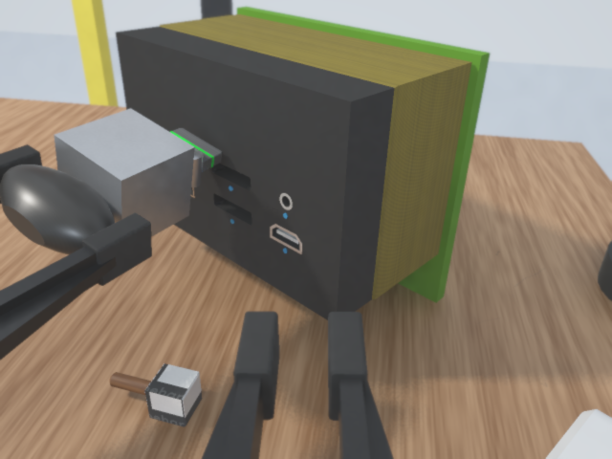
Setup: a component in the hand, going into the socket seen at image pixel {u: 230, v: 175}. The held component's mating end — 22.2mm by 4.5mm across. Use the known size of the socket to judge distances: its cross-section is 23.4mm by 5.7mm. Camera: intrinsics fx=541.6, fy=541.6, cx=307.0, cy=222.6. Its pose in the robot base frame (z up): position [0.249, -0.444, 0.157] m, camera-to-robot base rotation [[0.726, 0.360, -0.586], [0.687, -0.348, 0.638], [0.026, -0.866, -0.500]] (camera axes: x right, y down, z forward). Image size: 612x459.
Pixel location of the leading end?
[201, 144]
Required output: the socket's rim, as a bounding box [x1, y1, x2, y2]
[211, 159, 250, 191]
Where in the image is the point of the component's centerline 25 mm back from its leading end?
[151, 167]
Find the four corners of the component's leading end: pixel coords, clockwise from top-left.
[182, 127], [222, 151], [221, 161], [181, 137]
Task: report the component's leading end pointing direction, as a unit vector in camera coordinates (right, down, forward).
[0.57, -0.42, 0.71]
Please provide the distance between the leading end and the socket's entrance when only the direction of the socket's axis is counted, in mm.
4
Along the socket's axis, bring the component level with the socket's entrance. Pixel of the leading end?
[208, 142]
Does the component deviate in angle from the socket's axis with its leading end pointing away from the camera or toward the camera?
Away
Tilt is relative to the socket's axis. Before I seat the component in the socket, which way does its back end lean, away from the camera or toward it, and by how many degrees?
Toward the camera, by 7 degrees.
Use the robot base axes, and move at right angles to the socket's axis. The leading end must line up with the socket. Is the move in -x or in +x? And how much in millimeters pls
13 mm +x
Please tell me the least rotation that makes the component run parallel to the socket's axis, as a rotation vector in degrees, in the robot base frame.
[-2, 0, -9]
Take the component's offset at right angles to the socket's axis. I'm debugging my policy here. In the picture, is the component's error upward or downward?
Upward
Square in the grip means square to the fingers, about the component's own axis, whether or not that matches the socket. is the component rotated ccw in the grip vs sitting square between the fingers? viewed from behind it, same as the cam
no
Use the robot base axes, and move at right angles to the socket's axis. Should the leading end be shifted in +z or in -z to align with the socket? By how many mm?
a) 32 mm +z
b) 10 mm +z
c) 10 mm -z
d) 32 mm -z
c
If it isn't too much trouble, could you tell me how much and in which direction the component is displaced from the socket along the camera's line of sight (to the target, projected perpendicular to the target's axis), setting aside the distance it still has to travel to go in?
6 mm away from the camera
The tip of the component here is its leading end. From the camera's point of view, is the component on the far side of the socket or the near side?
The far side
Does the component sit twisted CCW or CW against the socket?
It sits twisted 13° CW.
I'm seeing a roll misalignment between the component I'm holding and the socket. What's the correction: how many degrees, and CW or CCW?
13° CCW
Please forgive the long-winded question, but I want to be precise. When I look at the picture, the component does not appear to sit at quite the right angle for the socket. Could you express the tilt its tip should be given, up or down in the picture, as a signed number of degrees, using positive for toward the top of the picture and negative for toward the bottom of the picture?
-6°
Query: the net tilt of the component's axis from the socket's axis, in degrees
9
